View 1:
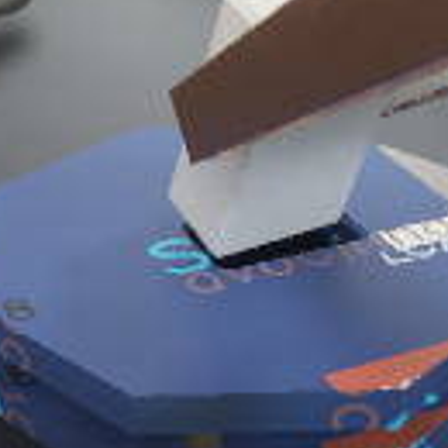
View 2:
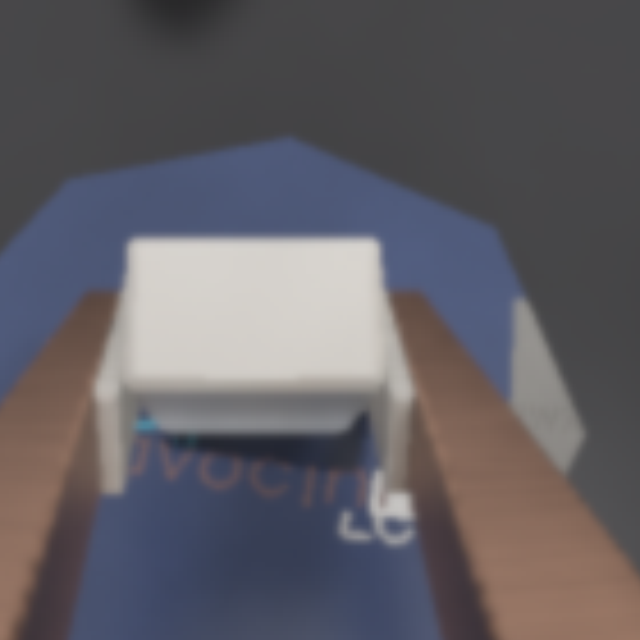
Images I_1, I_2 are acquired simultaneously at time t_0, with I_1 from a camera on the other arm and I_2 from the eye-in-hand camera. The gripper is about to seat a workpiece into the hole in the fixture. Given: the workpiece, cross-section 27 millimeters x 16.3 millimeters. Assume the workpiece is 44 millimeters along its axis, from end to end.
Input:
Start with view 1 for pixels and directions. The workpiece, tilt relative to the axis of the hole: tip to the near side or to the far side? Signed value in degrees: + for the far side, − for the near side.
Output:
15
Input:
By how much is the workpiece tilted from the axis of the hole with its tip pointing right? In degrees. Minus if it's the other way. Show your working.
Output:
Tip at (253, 211)
10 mm back along its center line: (267, 169)
If it were straight, that would be at (254, 160)
The difference has a component of 13.7 px right
At about 5.87 px/mm, that's 13.7 / 5.87 = 2.3 mm
Its upper end leans asin(2.3 / 10) = 13° that way, so its tip points left
=> -13
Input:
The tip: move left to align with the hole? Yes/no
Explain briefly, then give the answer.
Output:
Tip at (253, 211), hole at (274, 230)
Gap along the axis ≈ 3.0 mm
Pushed straight in, it lands at (253, 226)
Its miss has a component of 21.5 px left
Scale that way ≈ 5.71 px/mm
Offset = 21.5 / 5.71 = 3.8 mm
=> no
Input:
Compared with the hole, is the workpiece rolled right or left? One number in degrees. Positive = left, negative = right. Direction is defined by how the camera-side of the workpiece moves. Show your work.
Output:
Across its tip, its midline runs from (232, 185) to (275, 238)
Matched to the hole, that would run from (237, 184) to (269, 240)
So it's rolled about 10° right
=> -10
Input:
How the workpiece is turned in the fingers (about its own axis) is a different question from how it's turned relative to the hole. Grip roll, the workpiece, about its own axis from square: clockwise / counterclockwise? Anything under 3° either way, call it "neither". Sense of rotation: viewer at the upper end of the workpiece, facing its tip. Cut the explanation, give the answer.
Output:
neither
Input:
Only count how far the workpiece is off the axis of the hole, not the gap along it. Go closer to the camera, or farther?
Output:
Closer.
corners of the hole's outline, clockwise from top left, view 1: (184, 225), (319, 196), (365, 235), (224, 268)
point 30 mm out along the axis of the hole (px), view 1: (279, 70)
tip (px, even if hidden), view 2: (253, 376)
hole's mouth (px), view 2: (270, 404)
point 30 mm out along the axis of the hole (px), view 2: (264, 292)
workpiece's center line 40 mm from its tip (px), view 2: (253, 320)
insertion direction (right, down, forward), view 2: [0.02, 0.69, 0.73]
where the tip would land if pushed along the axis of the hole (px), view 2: (254, 385)
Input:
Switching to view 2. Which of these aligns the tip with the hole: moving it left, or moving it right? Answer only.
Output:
right
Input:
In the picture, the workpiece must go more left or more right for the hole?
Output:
More right
